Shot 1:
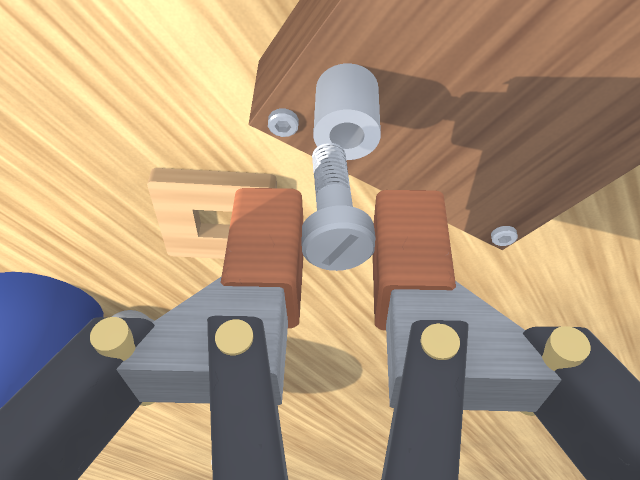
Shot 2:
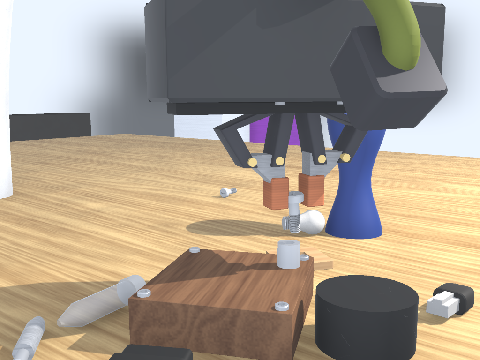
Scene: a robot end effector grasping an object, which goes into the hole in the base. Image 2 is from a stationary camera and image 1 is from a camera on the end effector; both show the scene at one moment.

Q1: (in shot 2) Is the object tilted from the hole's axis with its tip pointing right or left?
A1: right
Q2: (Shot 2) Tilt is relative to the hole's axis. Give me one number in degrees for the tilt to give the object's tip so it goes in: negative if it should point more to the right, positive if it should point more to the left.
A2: +4°
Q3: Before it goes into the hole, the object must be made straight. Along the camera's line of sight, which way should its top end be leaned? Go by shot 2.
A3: Away from the camera
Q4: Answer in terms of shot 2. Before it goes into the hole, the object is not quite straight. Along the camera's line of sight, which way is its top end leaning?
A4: Toward the camera
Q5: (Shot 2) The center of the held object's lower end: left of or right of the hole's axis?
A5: right
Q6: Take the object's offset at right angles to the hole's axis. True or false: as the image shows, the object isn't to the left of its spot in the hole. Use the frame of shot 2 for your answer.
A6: True
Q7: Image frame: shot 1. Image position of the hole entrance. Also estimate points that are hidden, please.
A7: [346, 136]
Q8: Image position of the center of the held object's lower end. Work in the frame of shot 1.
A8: [328, 154]
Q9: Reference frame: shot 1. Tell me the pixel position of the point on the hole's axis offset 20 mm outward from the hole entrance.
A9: [346, 220]
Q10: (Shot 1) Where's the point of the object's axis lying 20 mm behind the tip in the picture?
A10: [338, 242]
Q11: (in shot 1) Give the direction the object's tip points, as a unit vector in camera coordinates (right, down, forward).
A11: [-0.07, -0.77, 0.64]
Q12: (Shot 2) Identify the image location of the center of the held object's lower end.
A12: [295, 231]
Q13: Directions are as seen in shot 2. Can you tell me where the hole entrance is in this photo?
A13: [288, 242]
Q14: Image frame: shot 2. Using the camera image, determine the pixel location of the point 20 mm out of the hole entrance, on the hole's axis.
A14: [289, 207]
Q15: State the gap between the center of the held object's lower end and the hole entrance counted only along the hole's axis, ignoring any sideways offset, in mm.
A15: 6.4 mm
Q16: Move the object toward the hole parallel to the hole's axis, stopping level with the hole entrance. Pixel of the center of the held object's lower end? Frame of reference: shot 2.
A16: [295, 242]
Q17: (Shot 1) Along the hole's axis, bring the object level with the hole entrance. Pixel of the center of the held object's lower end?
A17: [329, 130]
